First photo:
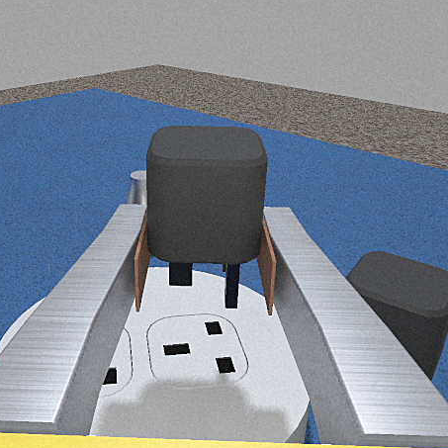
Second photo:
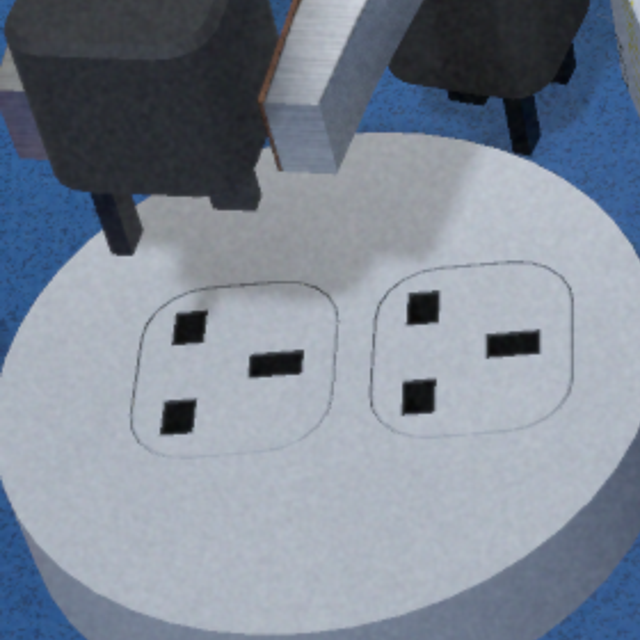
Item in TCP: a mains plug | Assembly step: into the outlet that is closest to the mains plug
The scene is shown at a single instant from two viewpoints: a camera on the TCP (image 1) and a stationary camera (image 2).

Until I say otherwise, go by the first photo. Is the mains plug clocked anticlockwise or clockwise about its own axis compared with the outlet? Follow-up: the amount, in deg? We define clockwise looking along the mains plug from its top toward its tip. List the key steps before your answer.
Across its tip, its midline runs from (169, 283) to (234, 285)
Matched to the outlet, that would run from (169, 286) to (233, 282)
So it's rolled about 11° clockwise
So: Clockwise, 11°
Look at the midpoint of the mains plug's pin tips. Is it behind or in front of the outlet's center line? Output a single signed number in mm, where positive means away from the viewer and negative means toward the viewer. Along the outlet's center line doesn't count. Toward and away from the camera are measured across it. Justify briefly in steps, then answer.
The first photo: tip at (202, 284), outlet at (195, 347)
The second photo: tip at (197, 202), outlet at (235, 367)
Let g be the gap along the axis, d the offset away from the first photo's camera, and s the offset to the right in the first photo
s ≈ 1.7 mm
In the first photo it looks 21.5 mm out along the axis: 0.76 g + 0.64 d = 21.5
In the second photo it looks 29.8 mm out along the axis: 0.7 g - 0.63 d + 0.34 s = 29.8
Solving: g = 34.8 mm, d = -7.7 mm
So: -7.7
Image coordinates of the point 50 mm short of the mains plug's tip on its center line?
(206, 149)
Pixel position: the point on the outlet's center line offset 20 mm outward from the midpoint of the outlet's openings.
(196, 305)
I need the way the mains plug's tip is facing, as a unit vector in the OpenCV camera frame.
[-0.01, 0.92, 0.40]
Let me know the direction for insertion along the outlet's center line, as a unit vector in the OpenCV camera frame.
[-0.01, 0.92, 0.40]
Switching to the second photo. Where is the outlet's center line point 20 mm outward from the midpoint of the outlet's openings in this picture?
(212, 292)
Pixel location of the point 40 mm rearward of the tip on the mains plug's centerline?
(145, 32)
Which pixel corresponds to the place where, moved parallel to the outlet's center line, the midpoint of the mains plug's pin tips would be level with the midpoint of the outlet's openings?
(238, 335)
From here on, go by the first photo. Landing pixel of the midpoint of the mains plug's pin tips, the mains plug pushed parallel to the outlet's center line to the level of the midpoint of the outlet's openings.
(199, 361)
